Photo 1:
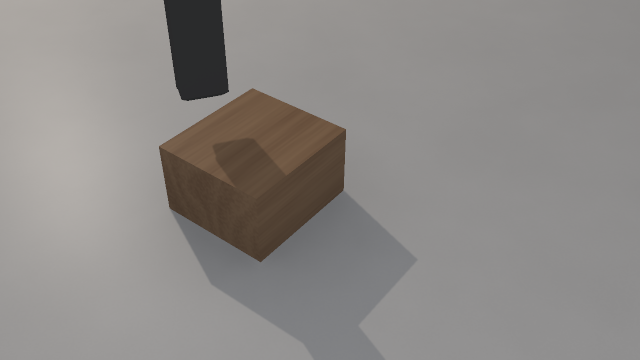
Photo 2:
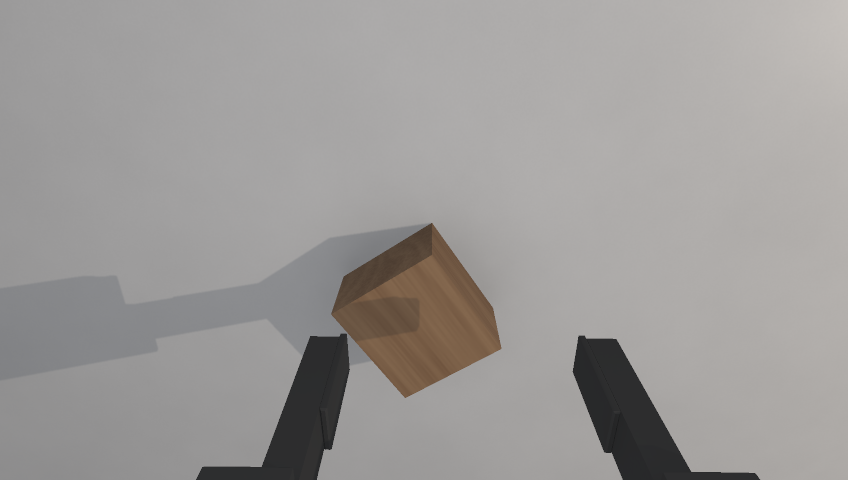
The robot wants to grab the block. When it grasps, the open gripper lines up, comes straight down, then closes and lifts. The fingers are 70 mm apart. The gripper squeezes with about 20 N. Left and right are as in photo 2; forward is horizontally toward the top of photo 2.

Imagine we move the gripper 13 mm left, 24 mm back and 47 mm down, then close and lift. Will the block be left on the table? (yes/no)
no

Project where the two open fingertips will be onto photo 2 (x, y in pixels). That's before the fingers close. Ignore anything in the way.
[339, 326] and [507, 327]
